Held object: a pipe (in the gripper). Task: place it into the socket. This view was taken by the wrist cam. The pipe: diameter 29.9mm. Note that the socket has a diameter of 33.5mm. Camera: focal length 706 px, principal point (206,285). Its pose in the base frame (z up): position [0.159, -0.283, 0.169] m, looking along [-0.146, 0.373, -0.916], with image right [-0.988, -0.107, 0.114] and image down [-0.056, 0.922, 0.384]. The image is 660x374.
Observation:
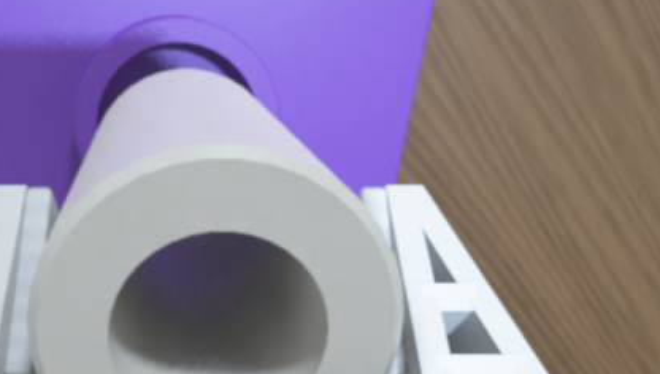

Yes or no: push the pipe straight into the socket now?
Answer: No. Tilt the pipe's tail end 3° to the right, pivoting on its tip. Shift the pipe 1.4 mm to the right. Then slide it straight in.
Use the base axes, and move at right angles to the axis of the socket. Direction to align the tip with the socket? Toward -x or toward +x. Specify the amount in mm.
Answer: 1.4 mm -x
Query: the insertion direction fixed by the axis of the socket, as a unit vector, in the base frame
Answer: [0.00, 0.00, -1.00]
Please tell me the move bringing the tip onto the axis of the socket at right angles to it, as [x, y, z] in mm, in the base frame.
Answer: [-1.4, -0.1, 0.0]
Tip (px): (186,166)
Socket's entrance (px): (178,128)
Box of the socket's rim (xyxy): [96, 42, 259, 206]
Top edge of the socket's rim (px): (177,41)
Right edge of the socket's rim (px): (259,126)
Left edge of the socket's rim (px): (96,129)
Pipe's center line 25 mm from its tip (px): (194,208)
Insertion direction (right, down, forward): [-0.11, -0.38, 0.92]
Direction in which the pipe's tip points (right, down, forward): [-0.07, -0.37, 0.93]
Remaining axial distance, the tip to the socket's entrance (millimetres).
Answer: Can't tell exactly from nearly end-on: probably 22 to 38 mm. A side view would help.
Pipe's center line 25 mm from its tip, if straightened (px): (204,211)
